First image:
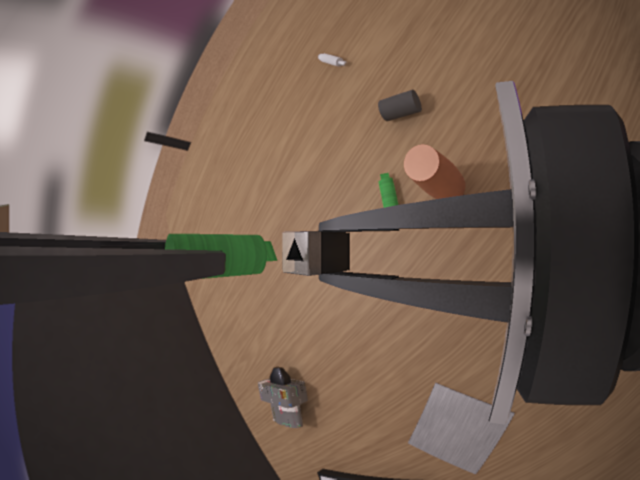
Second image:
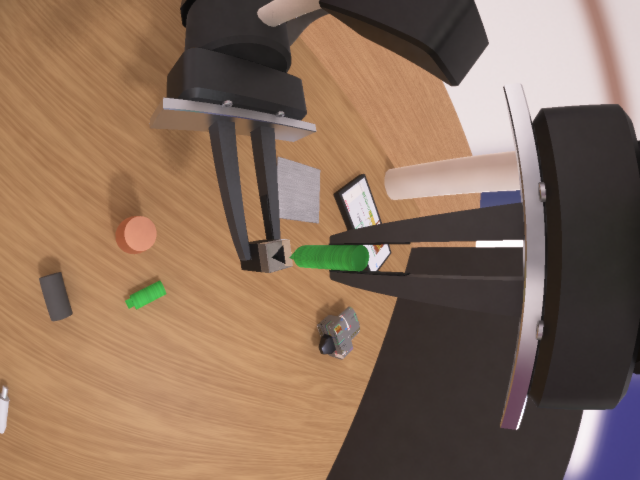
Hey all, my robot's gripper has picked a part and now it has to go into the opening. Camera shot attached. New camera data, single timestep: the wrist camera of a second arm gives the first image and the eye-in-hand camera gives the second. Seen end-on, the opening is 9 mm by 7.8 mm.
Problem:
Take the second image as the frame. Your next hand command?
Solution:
It's lined up and straight, so guide it straight in.

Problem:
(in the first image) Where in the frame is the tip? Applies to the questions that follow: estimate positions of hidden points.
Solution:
[271, 253]

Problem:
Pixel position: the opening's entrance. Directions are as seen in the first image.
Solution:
[294, 252]

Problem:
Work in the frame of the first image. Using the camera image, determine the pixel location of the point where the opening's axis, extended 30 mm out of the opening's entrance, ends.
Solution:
[217, 256]

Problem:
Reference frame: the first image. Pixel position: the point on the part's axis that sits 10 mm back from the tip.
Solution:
[245, 254]

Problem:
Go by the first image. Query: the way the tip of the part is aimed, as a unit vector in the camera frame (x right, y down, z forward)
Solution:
[0.67, 0.00, 0.74]

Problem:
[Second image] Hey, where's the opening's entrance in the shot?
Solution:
[280, 255]

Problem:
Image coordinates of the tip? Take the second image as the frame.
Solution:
[295, 256]

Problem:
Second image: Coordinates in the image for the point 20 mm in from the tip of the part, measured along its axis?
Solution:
[330, 257]

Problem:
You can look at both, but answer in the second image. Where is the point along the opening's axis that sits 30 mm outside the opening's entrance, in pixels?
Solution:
[329, 256]

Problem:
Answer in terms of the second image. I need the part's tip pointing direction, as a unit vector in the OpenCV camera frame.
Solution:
[-0.76, 0.01, 0.65]

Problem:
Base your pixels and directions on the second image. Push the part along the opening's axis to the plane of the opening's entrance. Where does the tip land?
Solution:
[280, 255]

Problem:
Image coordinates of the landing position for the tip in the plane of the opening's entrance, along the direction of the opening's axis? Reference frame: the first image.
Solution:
[294, 252]
